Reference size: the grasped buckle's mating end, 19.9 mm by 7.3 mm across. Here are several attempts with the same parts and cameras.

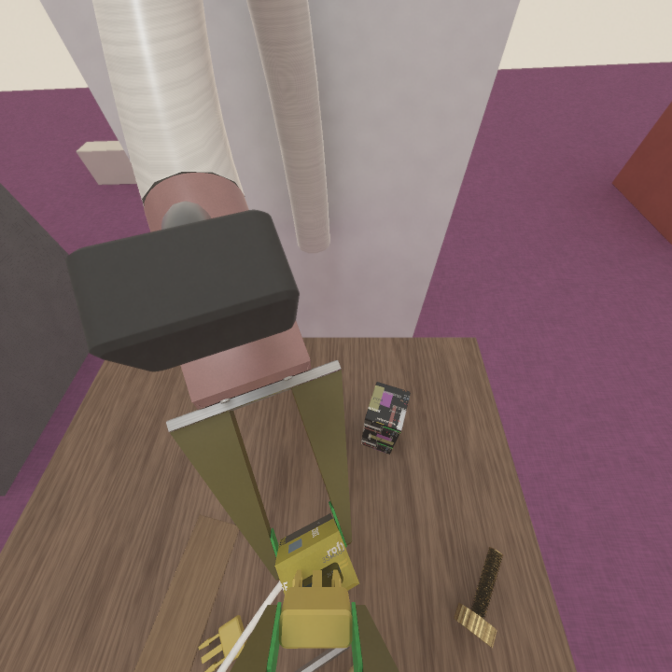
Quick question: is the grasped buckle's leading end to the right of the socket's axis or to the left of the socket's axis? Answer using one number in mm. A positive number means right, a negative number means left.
-1
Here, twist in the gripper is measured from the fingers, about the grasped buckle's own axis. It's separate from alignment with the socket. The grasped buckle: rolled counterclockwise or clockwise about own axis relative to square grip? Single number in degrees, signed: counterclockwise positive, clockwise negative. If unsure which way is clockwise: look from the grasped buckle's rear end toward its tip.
0
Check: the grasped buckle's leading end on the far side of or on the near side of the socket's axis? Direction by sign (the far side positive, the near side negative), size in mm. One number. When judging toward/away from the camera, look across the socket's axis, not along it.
-3

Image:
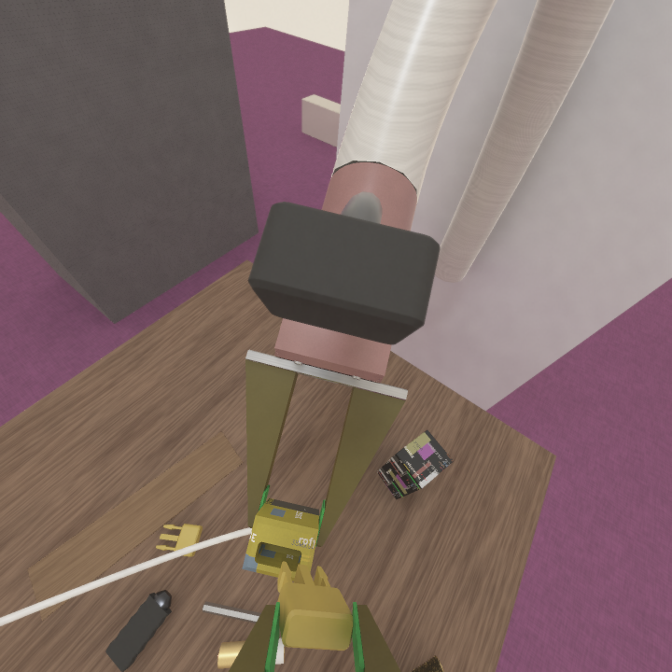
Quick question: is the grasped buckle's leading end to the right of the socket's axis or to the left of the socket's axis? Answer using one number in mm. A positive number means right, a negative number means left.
11
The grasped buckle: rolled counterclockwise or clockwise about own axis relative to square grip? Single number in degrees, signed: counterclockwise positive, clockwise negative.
-14
